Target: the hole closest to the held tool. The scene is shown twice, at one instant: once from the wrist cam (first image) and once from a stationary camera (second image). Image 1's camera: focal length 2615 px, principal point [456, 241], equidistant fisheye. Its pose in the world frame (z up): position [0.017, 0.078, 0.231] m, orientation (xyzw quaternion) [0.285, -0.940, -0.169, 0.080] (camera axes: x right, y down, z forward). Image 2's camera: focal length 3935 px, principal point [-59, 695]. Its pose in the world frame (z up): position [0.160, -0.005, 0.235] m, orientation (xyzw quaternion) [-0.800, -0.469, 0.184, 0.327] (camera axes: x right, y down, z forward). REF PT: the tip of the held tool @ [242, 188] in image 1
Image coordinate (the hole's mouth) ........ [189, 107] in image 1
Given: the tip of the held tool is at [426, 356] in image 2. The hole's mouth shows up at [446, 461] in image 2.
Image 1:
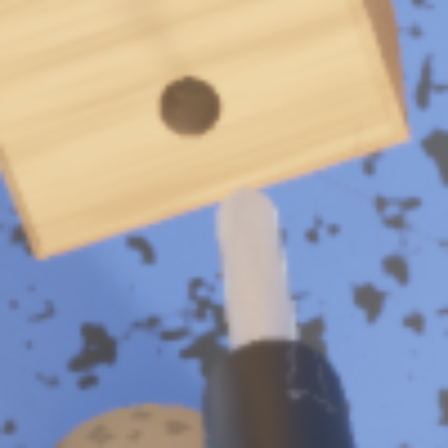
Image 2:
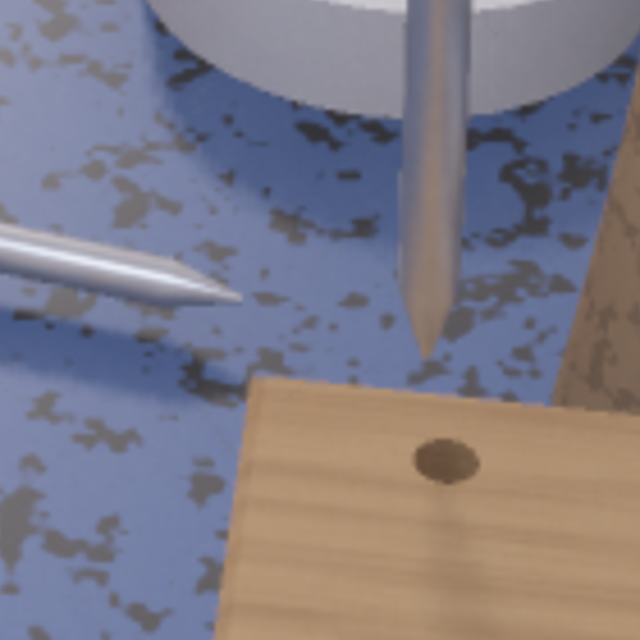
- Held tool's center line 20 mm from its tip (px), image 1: [255, 282]
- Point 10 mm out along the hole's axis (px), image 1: [183, 149]
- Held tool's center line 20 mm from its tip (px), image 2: [434, 142]
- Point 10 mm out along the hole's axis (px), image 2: [460, 360]
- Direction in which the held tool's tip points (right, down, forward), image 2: [0.06, 0.71, 0.70]
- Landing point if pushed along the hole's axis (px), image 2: [419, 403]
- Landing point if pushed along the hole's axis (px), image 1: [244, 168]

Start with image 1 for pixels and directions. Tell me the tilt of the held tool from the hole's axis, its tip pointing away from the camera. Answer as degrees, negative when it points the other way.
1

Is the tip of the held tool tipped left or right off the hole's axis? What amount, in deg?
4 degrees left

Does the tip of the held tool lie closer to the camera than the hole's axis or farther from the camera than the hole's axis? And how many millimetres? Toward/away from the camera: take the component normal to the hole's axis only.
5 mm farther

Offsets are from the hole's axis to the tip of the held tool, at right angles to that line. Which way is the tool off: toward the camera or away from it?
Away from the camera, 5 mm.
